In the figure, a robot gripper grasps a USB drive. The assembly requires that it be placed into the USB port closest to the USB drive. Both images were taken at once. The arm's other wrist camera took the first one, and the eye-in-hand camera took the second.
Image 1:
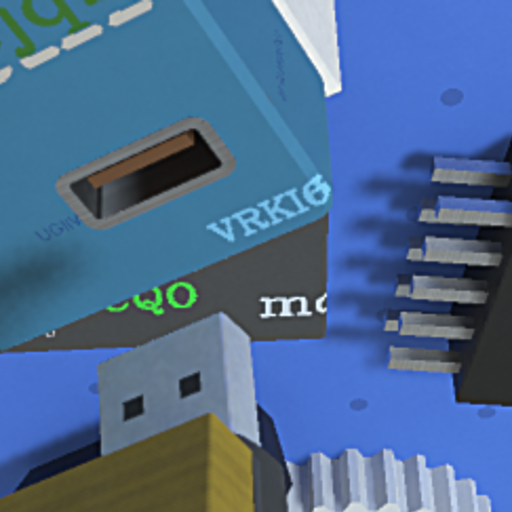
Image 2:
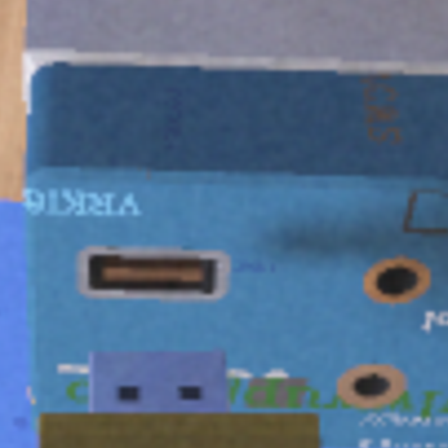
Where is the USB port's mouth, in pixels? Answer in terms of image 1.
(145, 175)
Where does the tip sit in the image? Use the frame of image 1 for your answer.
(172, 349)
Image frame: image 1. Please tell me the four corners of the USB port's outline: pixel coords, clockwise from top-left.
(66, 184), (195, 125), (224, 165), (98, 221)
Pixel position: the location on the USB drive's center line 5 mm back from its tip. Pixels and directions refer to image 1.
(176, 401)
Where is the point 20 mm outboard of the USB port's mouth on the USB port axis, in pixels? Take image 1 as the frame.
(144, 357)
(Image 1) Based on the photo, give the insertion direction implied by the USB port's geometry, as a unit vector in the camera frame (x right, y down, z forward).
[0.00, -0.84, 0.55]
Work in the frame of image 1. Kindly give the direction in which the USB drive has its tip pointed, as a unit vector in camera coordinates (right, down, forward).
[-0.06, -0.90, 0.44]
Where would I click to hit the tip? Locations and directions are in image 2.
(157, 367)
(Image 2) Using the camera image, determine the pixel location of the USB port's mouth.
(153, 274)
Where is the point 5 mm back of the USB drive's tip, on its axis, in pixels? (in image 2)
(158, 406)
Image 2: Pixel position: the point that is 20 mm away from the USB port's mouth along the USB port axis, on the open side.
(153, 437)
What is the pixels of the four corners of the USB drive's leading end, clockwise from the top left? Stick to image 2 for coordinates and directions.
(89, 349), (226, 348), (224, 385), (90, 387)
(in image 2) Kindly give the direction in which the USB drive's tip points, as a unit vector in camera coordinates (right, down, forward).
[-0.02, -0.76, 0.65]
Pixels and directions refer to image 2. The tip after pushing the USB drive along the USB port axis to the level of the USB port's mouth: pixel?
(157, 240)
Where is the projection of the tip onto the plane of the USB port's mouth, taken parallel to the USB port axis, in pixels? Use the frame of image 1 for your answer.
(171, 210)
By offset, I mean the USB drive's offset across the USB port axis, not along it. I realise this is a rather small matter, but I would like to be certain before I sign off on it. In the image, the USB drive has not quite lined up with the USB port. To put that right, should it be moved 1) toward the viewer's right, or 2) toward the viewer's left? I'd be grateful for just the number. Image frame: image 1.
2
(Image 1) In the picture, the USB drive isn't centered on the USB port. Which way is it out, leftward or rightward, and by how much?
Rightward, 2.2 mm
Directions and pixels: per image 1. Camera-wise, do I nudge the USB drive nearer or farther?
nearer
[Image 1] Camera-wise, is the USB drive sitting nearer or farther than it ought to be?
farther
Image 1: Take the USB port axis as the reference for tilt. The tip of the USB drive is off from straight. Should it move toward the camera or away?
away
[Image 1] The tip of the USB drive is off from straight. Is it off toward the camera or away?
toward
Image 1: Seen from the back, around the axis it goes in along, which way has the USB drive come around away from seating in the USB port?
Counterclockwise
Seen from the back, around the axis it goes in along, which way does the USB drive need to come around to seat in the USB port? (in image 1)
Clockwise
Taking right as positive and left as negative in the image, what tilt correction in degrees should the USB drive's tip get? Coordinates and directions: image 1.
3.3°
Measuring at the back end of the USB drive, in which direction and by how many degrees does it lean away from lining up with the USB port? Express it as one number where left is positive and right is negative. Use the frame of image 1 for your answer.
-3.3°
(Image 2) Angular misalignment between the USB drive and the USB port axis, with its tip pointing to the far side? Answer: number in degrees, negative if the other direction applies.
7.6
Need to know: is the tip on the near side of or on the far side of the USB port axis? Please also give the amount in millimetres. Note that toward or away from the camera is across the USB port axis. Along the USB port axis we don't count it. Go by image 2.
Near side, 4.6 mm
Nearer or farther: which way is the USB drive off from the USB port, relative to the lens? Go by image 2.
Nearer
